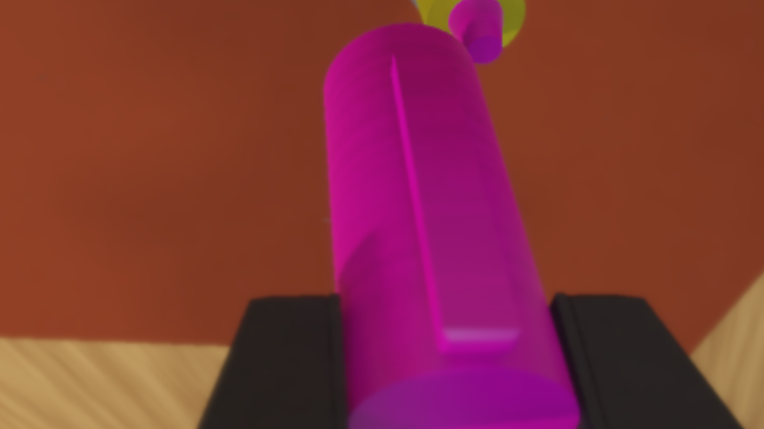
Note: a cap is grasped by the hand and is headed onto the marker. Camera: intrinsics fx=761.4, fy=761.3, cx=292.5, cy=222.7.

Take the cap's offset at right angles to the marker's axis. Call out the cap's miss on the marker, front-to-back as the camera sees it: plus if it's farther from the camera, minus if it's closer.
-3.7 mm

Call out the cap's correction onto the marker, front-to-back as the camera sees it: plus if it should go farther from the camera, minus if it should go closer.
+3.7 mm

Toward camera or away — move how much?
3.7 mm away from the camera.

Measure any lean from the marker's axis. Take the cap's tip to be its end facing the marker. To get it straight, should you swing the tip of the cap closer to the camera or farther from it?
closer

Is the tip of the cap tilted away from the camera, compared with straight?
Yes

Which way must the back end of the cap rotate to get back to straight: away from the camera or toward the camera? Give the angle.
Away from the camera, 2°

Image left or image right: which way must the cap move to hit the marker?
Image right

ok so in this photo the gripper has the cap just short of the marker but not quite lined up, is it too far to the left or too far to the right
too far to the left
